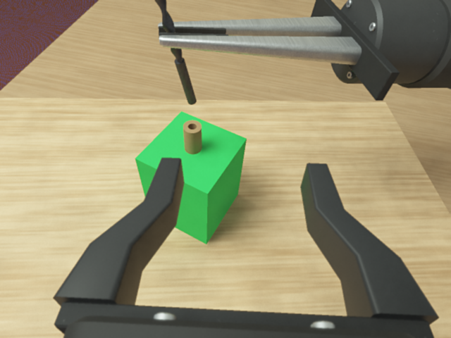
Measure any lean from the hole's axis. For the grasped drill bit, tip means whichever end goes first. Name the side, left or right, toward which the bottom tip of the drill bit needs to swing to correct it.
left
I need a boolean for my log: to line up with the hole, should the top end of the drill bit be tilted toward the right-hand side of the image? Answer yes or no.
yes
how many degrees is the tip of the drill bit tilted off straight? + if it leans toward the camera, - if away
-6°
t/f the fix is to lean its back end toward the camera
false
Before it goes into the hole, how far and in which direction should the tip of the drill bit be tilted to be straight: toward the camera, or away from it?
6° toward the camera
